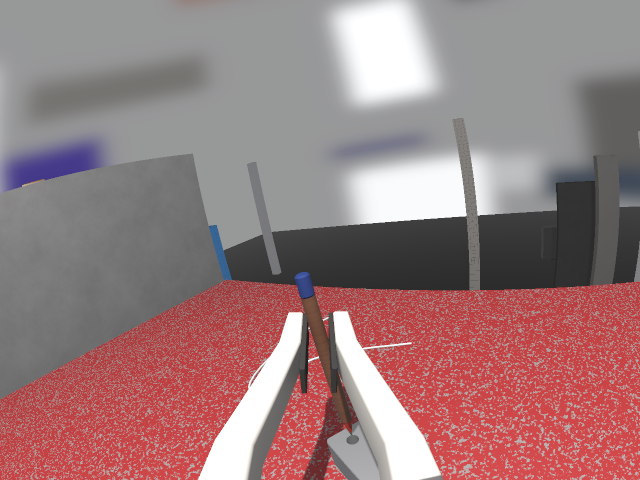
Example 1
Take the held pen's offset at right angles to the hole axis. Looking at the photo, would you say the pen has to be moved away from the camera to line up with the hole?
No

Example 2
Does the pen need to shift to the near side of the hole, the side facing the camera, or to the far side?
near

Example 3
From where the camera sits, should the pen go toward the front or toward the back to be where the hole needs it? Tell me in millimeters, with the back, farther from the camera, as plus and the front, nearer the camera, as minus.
-4 mm

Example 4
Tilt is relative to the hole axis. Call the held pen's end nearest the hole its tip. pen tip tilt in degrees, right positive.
3

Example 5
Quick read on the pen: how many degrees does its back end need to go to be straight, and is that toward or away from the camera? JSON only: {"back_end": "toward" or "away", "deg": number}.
{"back_end": "toward", "deg": 3}

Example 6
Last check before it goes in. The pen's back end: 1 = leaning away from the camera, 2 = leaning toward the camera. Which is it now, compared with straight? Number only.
1
